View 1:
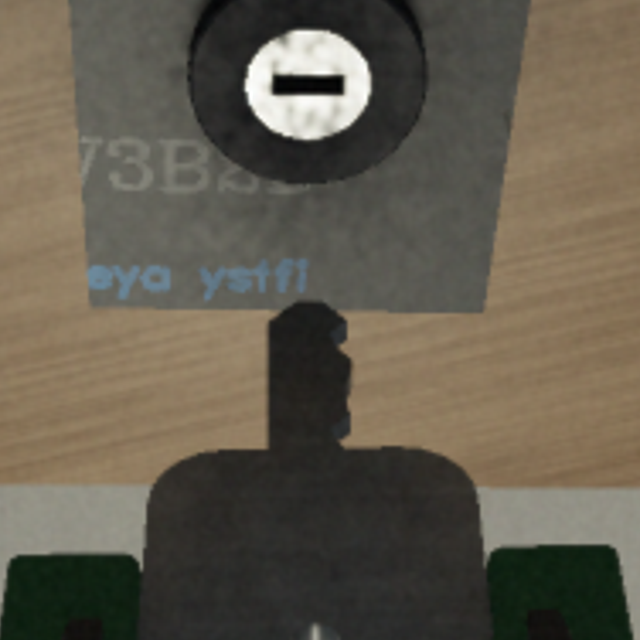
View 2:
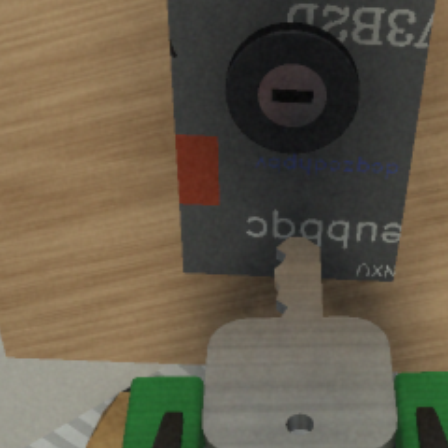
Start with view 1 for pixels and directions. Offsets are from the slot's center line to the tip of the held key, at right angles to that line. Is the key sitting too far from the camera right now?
No
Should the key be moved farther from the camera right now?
Yes
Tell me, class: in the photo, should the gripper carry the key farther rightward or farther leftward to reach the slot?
It should carry it farther rightward.
